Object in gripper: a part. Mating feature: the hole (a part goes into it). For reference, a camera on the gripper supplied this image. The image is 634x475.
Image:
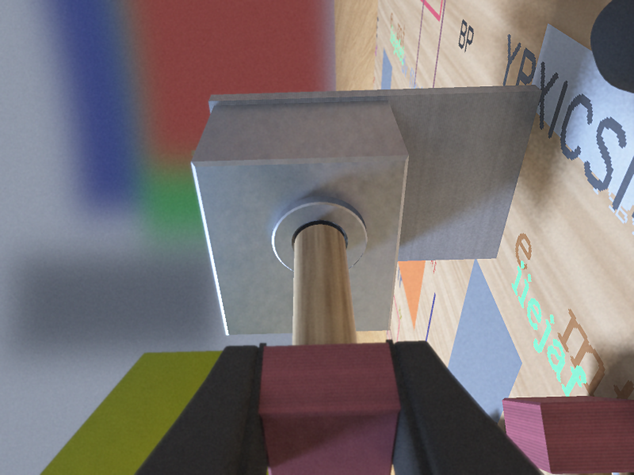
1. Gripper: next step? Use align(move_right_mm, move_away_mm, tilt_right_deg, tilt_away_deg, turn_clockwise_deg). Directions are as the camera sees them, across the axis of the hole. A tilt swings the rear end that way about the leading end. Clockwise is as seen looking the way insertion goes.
align(0.0, 0.0, 0, 0, 0)
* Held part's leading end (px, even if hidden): (319, 243)
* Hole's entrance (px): (319, 242)
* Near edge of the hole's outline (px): (318, 222)
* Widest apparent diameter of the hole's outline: 51 px
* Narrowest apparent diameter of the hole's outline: 40 px
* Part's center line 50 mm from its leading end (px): (330, 447)
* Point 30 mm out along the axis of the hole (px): (323, 342)
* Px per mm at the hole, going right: 4.2
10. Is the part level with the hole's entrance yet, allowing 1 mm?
Yes
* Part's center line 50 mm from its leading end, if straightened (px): (328, 448)
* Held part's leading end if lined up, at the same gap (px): (319, 243)
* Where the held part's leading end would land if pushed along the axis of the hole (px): (319, 242)
